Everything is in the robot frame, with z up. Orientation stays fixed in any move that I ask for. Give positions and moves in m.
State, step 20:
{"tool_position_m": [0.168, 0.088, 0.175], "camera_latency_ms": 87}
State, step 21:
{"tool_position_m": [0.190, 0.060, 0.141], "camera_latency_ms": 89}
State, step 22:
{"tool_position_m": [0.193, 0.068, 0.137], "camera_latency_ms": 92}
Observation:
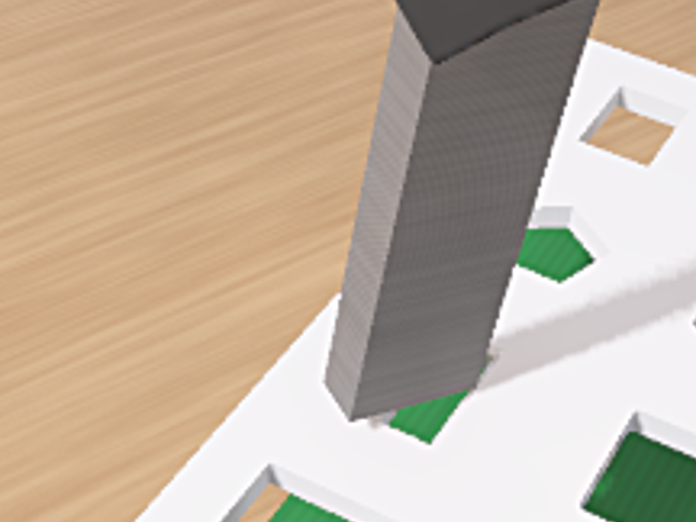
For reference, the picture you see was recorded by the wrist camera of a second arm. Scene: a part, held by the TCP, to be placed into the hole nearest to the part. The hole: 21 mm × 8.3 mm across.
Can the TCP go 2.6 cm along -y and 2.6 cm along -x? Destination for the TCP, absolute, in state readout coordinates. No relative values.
[0.167, 0.042, 0.137]
